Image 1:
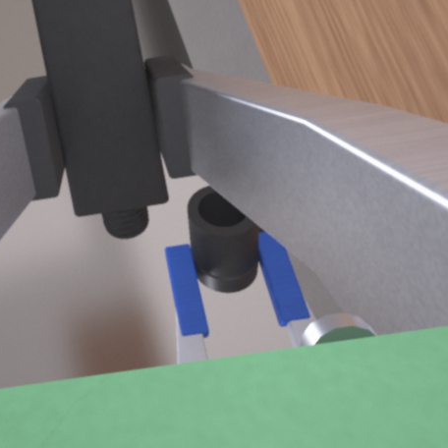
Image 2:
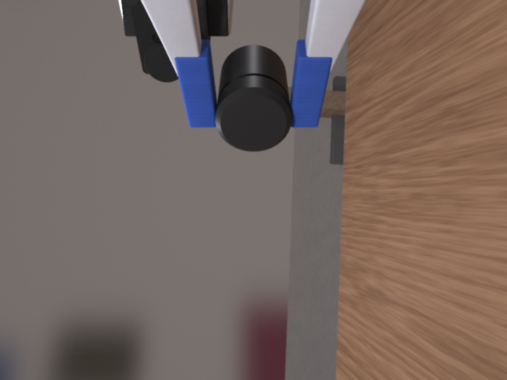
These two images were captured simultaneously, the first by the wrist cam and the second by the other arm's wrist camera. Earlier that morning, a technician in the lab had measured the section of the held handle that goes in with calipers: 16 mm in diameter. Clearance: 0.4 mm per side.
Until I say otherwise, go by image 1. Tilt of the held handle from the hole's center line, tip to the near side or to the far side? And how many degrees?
0 degrees

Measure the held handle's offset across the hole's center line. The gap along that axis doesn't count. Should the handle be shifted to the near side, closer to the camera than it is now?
No

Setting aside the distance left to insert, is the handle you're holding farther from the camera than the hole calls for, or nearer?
Nearer

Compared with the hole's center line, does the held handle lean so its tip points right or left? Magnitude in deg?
0 degrees

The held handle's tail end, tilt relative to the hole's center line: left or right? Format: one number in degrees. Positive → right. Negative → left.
0
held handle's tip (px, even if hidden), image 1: (126, 222)
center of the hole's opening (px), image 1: (222, 208)
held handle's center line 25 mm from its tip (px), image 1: (116, 167)
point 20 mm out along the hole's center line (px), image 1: (220, 165)
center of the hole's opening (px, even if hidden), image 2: (253, 76)
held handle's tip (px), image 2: (164, 64)
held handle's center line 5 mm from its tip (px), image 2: (166, 58)
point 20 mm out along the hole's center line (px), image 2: (253, 53)
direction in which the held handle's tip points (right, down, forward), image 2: [0.00, 0.68, -0.74]
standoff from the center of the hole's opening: 3.7 mm
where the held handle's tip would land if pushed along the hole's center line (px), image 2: (162, 68)
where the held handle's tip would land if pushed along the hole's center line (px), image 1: (128, 229)
